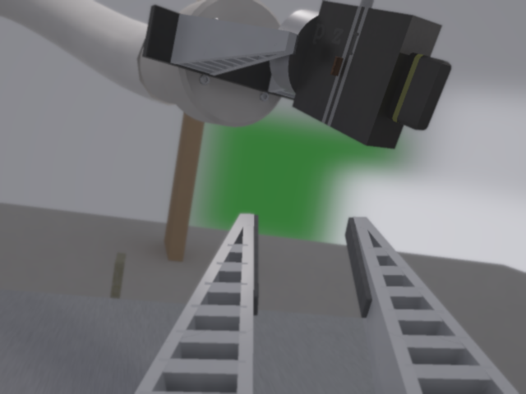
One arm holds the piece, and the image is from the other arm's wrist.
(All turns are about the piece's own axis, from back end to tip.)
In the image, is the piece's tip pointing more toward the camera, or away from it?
toward
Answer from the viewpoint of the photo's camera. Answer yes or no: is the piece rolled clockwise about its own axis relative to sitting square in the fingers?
no
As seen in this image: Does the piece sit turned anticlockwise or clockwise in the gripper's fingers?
anticlockwise
